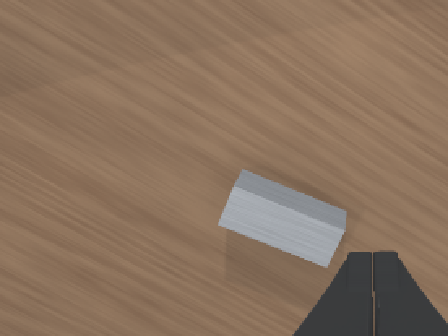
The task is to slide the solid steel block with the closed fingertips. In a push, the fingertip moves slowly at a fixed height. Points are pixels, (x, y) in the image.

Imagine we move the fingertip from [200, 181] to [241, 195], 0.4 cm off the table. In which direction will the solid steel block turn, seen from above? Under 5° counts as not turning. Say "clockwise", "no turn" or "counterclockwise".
no turn
